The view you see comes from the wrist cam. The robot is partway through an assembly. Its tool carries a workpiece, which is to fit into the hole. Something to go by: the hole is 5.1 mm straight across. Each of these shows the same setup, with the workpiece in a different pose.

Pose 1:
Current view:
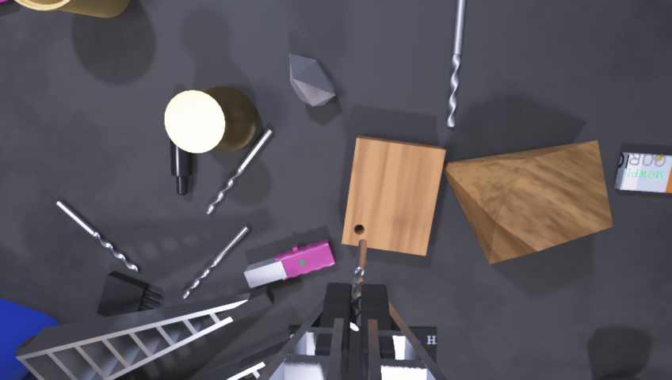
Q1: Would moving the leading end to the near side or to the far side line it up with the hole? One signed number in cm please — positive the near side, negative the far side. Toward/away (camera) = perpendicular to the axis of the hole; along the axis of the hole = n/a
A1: -0.36
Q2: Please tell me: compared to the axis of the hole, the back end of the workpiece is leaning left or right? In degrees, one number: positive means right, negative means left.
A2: -3
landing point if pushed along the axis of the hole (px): (362, 222)

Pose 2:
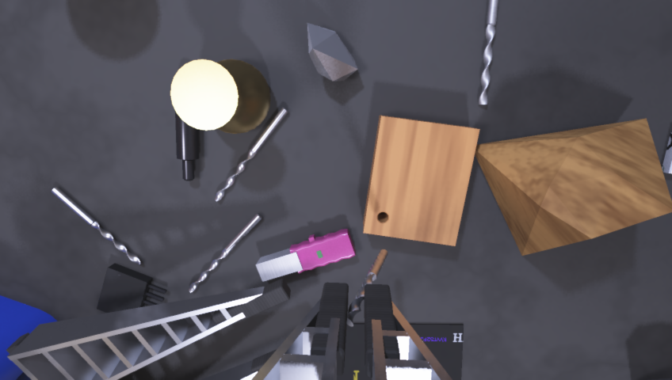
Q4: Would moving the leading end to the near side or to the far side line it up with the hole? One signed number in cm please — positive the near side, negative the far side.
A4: 1.08
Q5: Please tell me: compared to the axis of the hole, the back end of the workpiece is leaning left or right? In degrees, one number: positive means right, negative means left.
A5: -13
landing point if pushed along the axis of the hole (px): (381, 240)

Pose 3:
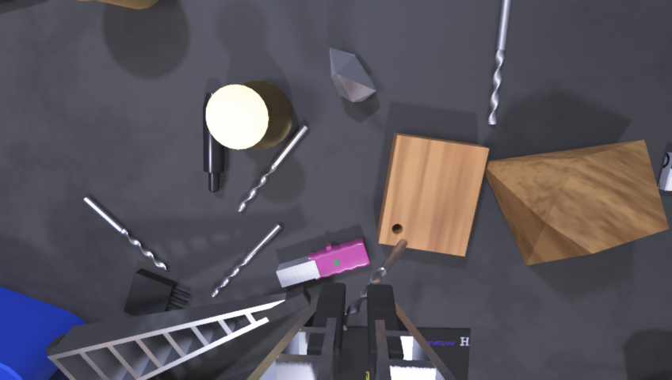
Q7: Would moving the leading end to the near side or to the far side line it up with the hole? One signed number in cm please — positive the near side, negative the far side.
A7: -0.39
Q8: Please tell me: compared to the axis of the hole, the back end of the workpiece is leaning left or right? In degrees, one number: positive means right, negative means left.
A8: -24
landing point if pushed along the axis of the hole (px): (397, 221)

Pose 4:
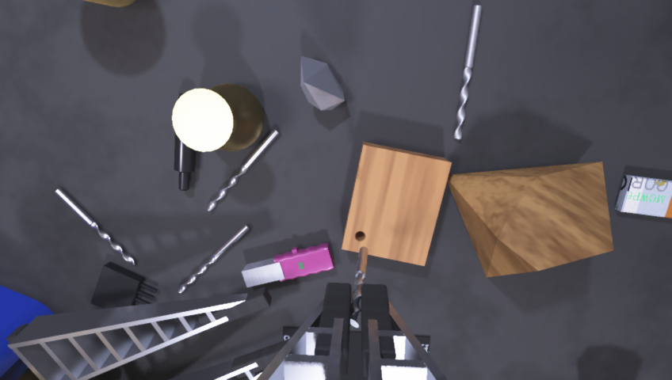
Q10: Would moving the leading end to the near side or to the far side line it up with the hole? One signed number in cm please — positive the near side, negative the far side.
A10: -0.36
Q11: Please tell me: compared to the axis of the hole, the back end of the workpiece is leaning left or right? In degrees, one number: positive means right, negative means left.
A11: -3
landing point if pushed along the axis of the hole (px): (363, 229)
